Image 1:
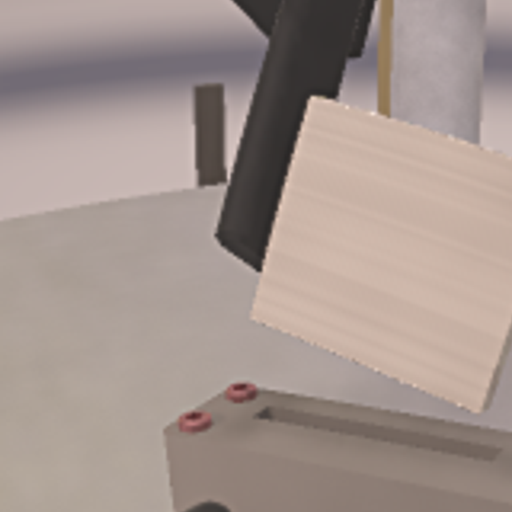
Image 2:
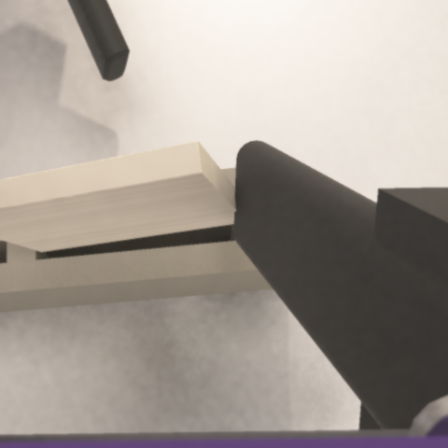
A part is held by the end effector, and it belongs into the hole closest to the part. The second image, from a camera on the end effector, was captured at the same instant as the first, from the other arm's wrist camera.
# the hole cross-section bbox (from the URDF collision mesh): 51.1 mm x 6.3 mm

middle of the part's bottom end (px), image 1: (365, 361)
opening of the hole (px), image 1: (372, 431)
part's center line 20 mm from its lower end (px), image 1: (395, 261)
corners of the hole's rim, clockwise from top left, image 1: (252, 416), (268, 405), (503, 448), (492, 461)
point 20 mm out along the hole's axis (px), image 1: (371, 332)
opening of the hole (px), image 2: (132, 239)
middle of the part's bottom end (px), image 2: (137, 226)
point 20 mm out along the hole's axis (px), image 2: (123, 209)
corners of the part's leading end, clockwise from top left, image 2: (40, 230), (243, 197), (247, 222), (41, 252)
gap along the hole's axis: 13.4 mm
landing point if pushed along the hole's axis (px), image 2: (142, 244)
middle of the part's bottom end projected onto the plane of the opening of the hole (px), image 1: (366, 426)

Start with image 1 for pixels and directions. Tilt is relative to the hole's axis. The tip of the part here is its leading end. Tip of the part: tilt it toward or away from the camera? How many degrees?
Away, 2°

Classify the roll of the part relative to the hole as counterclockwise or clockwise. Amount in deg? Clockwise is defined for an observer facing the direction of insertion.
1 deg clockwise

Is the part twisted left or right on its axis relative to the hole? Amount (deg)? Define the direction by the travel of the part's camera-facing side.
1 deg left

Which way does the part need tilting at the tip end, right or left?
Right

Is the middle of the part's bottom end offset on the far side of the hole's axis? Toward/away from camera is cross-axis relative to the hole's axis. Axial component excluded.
yes

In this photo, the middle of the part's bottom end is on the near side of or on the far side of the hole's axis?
far side
